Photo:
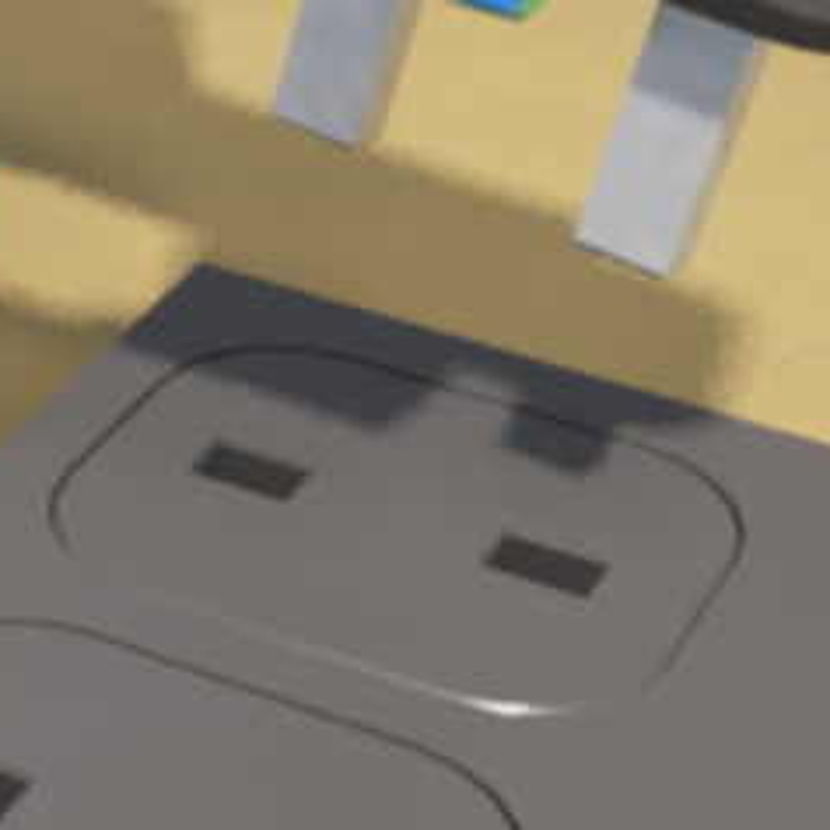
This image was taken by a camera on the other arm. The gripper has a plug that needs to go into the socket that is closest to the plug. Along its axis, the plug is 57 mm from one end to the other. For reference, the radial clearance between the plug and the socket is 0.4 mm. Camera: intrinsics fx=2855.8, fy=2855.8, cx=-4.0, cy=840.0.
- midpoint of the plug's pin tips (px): (472, 194)
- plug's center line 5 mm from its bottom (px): (497, 118)
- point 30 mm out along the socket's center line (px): (451, 108)
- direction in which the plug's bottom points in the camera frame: [-0.24, 0.84, 0.49]
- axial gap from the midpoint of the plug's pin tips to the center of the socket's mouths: 24.5 mm
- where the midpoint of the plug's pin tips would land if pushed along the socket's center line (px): (425, 520)
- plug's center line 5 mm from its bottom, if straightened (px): (482, 121)
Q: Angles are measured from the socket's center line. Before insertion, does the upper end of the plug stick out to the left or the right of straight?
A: right
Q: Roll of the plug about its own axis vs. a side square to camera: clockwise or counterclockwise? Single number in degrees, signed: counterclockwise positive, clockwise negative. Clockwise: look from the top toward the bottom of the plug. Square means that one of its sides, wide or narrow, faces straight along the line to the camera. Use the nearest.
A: -20
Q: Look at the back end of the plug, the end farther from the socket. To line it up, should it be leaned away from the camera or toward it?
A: Toward it
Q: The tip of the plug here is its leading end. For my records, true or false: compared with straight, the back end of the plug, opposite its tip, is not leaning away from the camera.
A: False
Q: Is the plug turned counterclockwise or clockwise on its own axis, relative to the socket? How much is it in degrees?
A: 5 degrees clockwise
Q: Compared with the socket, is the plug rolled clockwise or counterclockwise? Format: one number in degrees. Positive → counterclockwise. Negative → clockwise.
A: -5
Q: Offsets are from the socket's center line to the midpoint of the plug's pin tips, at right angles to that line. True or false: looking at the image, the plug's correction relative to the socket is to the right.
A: False
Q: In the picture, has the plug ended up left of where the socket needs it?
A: No
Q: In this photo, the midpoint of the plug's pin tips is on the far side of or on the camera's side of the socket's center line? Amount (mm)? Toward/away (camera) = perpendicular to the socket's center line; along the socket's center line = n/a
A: 0.3 mm to the camera's side
